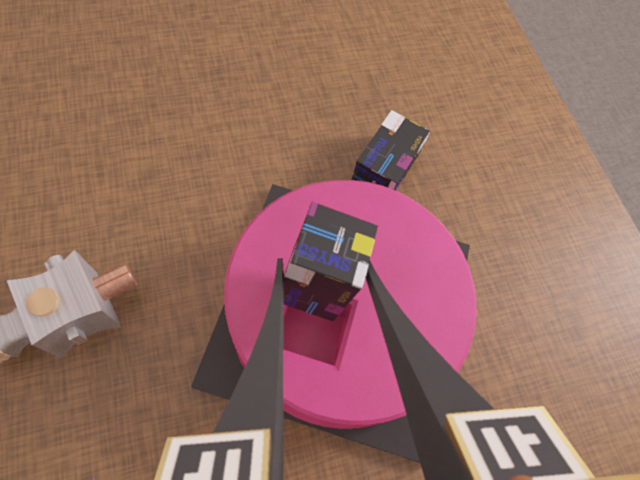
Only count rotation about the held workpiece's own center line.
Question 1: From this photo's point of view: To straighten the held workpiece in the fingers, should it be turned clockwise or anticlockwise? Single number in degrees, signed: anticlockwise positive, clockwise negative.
+21
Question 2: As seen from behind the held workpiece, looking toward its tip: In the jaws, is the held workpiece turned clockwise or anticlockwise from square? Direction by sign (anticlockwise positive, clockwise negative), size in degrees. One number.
-21
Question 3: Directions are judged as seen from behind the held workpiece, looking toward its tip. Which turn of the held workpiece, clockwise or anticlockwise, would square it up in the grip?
Anticlockwise
